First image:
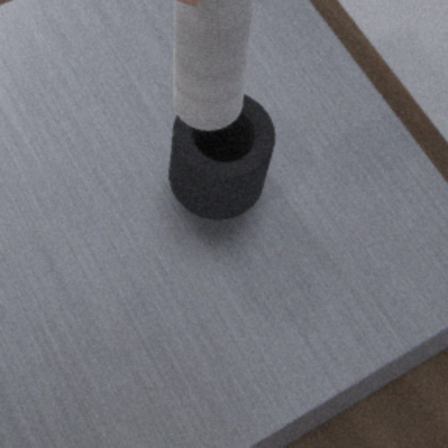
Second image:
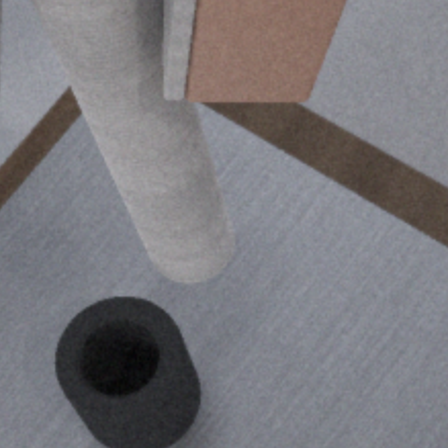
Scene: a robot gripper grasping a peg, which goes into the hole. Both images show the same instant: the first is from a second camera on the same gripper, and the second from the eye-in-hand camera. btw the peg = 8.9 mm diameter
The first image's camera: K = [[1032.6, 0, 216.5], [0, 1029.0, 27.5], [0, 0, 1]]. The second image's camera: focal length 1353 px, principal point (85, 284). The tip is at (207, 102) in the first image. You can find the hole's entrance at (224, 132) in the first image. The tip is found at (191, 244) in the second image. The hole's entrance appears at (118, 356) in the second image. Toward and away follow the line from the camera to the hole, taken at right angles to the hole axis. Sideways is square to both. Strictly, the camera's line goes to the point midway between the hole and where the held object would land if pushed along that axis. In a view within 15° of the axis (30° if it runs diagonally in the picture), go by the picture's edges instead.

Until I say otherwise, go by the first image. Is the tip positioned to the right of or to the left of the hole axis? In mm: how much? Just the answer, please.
3 mm left
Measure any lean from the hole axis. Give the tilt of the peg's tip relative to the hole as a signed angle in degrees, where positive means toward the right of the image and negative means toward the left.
+3°
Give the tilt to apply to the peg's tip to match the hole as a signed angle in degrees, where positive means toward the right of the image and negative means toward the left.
-3°
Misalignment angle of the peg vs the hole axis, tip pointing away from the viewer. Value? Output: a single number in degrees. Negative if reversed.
-1
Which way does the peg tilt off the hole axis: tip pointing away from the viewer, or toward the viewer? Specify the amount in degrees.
1° toward
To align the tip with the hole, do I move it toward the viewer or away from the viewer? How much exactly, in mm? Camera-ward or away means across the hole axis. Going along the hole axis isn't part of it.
13 mm away
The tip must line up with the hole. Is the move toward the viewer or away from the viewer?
away
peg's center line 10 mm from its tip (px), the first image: (210, 57)
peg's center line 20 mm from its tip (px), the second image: (158, 156)
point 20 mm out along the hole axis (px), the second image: (84, 291)
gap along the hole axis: 30 mm
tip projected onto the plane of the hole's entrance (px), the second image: (226, 349)
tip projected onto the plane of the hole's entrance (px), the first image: (193, 202)
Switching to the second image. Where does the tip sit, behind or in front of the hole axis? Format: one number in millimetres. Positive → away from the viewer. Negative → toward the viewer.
-5
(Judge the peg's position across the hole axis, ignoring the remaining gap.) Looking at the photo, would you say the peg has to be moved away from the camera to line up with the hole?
Yes
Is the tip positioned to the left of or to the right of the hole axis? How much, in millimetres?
12 mm right
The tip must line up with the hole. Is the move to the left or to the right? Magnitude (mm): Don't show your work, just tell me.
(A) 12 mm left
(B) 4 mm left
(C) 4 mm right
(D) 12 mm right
A
